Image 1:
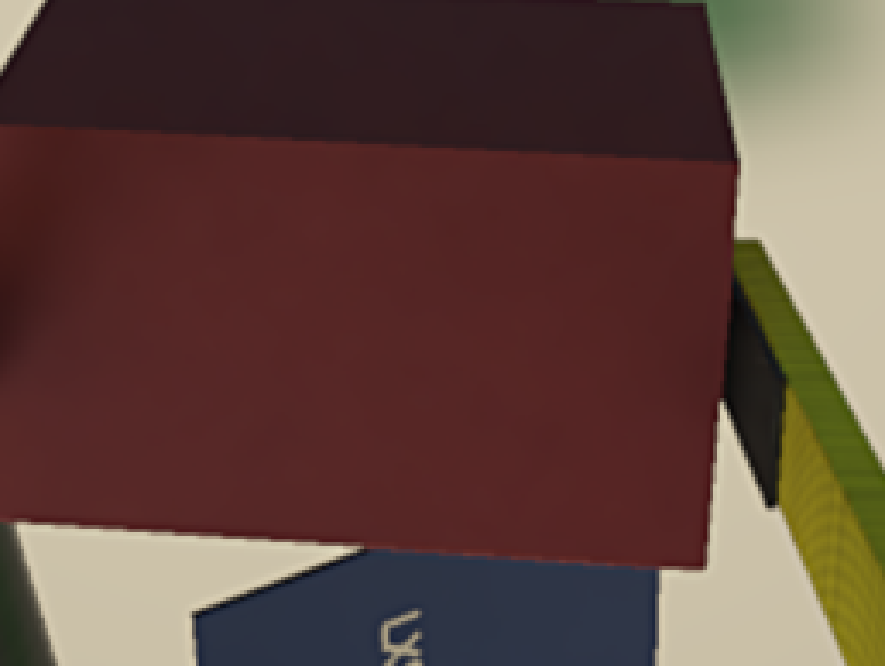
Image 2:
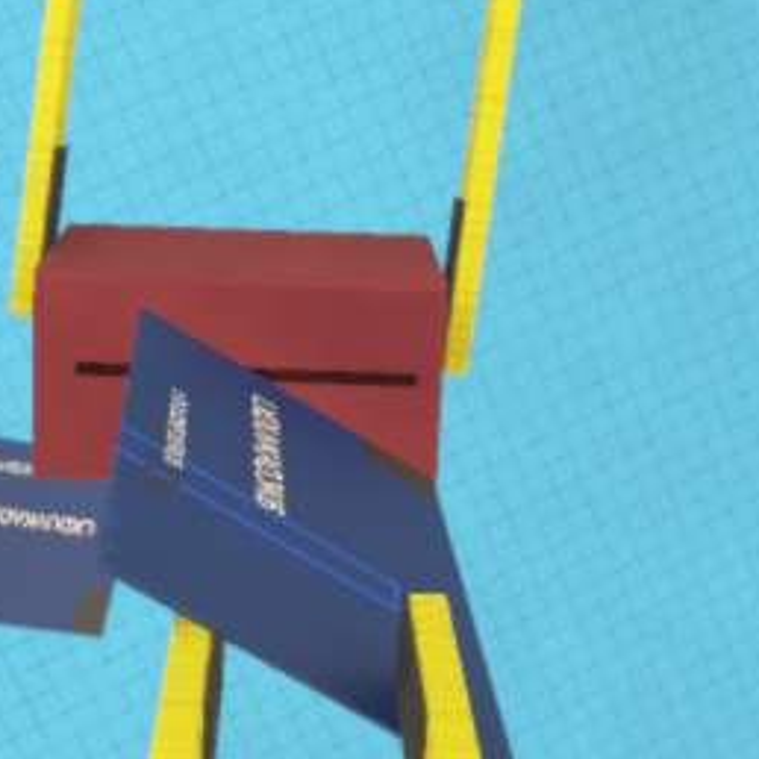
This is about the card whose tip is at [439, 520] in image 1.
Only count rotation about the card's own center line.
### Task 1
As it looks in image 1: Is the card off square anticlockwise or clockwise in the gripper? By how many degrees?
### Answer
anticlockwise, 30.9°
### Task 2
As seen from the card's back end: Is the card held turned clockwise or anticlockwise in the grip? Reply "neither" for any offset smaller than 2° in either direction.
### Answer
clockwise
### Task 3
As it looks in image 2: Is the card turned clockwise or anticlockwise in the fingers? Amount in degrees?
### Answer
clockwise, 30.9°
